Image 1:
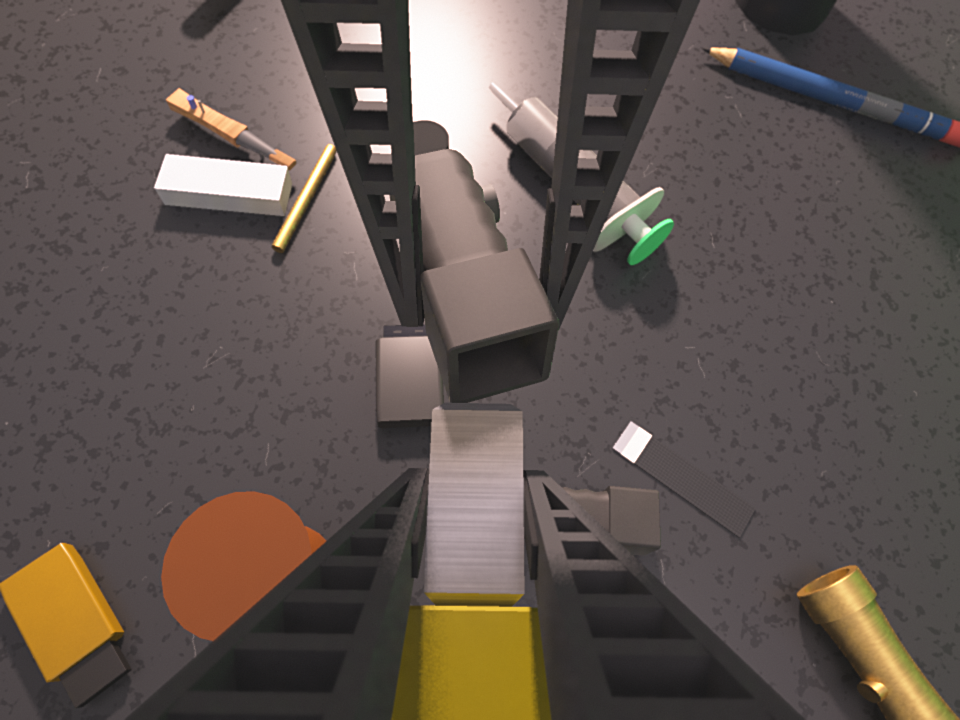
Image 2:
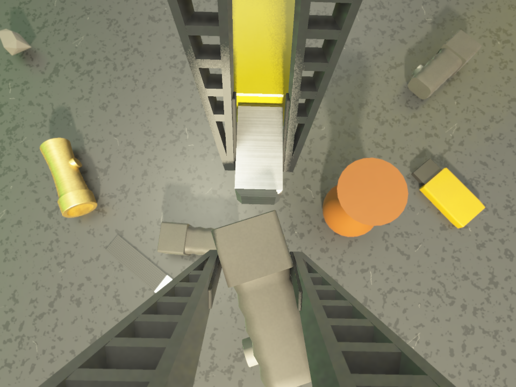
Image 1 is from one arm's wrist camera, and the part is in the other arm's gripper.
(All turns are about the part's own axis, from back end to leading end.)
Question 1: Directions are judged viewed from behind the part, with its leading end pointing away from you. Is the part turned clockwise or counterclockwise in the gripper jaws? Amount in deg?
1° clockwise
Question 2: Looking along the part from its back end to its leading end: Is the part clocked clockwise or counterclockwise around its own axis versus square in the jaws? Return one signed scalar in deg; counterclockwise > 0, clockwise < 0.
-1
